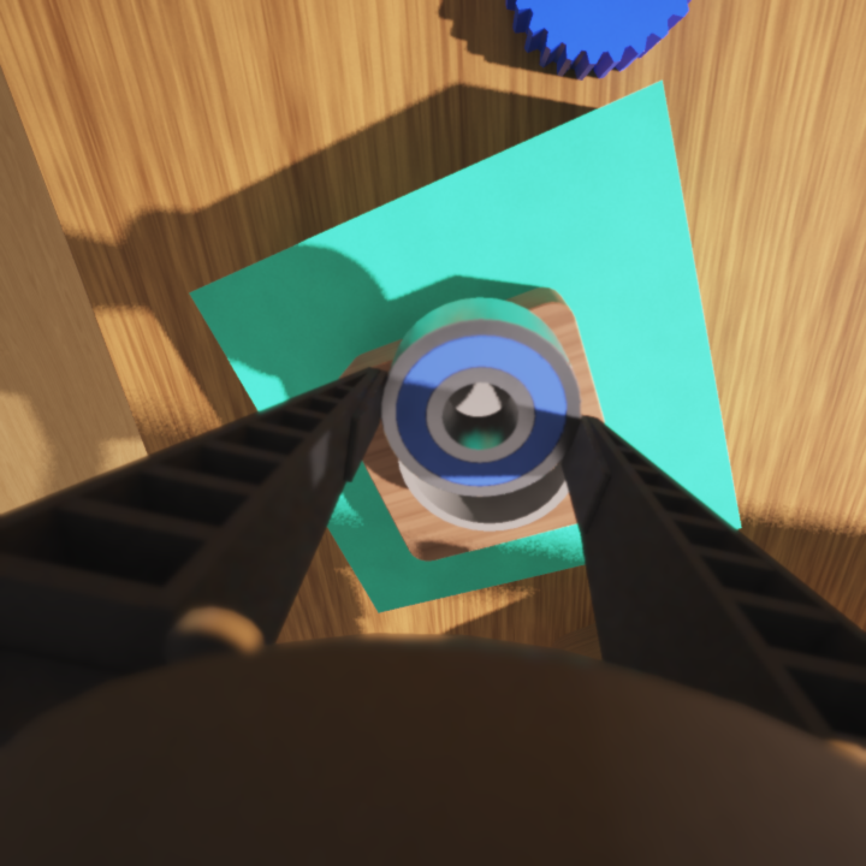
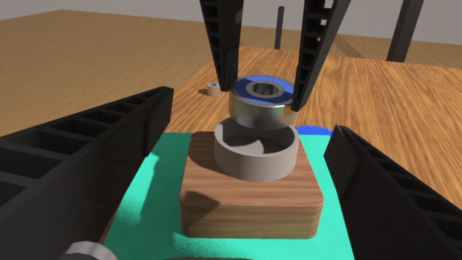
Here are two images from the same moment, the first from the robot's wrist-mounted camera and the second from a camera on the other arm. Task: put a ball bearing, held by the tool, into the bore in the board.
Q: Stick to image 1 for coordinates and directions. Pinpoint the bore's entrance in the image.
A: (488, 456)
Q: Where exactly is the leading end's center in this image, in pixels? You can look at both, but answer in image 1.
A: (478, 386)
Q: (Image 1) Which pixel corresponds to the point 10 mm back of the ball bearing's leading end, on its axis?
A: (479, 405)
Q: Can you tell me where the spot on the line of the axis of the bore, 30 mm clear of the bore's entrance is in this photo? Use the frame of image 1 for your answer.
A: (487, 526)
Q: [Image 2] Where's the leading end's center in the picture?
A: (262, 111)
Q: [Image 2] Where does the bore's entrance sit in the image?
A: (256, 132)
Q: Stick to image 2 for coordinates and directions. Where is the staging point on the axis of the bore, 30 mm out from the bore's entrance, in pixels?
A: (260, 83)
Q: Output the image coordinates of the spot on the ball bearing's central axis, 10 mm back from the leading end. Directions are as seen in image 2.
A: (263, 96)
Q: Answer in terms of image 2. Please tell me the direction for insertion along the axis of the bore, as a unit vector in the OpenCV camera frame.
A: [-0.03, 0.87, 0.50]
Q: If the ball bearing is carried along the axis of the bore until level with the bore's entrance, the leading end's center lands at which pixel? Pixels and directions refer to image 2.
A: (261, 116)
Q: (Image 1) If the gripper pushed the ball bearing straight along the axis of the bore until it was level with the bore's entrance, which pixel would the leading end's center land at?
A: (478, 381)
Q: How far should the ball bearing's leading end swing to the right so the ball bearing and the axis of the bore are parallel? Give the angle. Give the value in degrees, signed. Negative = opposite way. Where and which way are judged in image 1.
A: +2.5
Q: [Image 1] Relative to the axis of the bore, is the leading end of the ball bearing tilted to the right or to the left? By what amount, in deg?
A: 2.5 deg left
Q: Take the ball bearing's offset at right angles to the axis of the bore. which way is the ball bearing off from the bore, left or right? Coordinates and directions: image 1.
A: left
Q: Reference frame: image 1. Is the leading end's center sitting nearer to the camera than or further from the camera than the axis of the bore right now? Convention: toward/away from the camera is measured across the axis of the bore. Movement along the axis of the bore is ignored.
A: nearer
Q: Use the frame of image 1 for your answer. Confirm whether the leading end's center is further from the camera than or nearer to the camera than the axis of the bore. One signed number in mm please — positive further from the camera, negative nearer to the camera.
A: -21.1
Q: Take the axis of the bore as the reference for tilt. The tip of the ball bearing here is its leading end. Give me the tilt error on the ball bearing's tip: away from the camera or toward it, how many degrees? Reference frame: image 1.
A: Toward the camera, 4.3°
